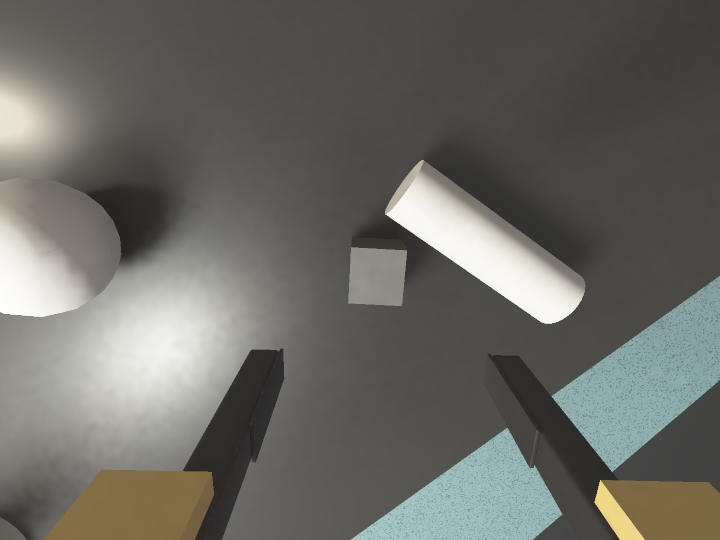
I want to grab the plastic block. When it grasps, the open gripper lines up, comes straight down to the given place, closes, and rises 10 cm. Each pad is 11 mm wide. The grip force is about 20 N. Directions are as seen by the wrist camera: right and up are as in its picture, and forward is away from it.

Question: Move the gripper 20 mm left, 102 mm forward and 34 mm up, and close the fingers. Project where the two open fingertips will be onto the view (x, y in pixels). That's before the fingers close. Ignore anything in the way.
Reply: [284, 264] and [395, 267]

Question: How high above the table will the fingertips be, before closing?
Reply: 15 mm

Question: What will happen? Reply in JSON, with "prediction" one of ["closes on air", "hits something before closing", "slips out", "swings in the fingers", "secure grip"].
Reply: {"prediction": "hits something before closing"}
